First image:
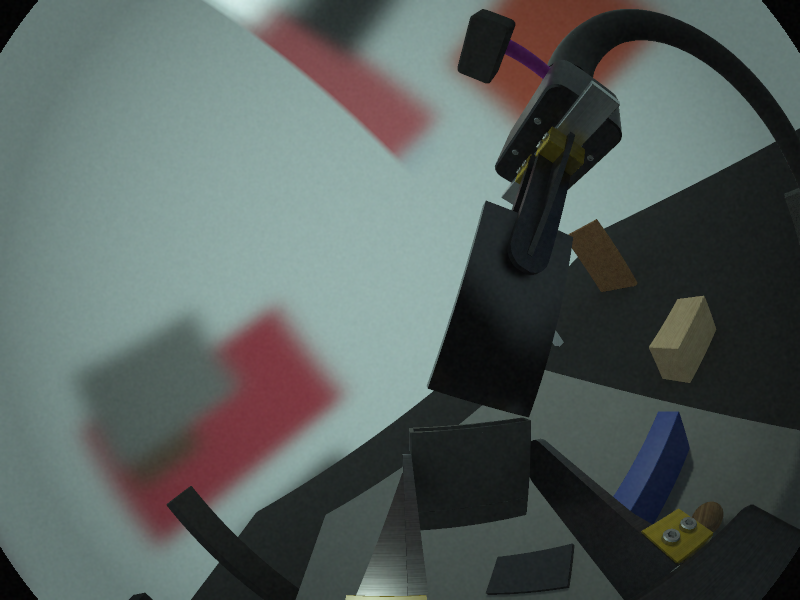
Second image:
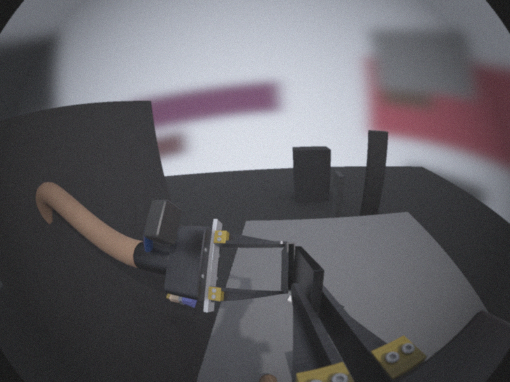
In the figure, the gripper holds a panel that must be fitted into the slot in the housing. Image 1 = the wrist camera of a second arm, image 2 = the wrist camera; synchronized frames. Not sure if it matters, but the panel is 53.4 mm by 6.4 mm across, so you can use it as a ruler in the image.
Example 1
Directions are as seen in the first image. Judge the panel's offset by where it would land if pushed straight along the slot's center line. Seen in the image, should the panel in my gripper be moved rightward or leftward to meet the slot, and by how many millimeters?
Leftward, 3.9 mm

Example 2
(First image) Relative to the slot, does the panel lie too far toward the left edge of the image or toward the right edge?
It lies too far toward the right edge.

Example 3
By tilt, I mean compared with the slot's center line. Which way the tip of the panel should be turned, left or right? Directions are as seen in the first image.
It should be turned to the right.

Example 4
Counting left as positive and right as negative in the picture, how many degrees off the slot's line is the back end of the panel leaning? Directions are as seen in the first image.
-21°

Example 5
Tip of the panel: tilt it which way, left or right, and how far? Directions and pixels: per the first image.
21° to the right

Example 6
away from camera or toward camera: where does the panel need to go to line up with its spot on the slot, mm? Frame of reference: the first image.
toward camera, 5.4 mm

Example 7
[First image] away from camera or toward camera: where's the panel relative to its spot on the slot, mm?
away from camera, 5.4 mm

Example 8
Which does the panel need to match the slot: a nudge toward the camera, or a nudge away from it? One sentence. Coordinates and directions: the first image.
It needs a nudge toward the camera.
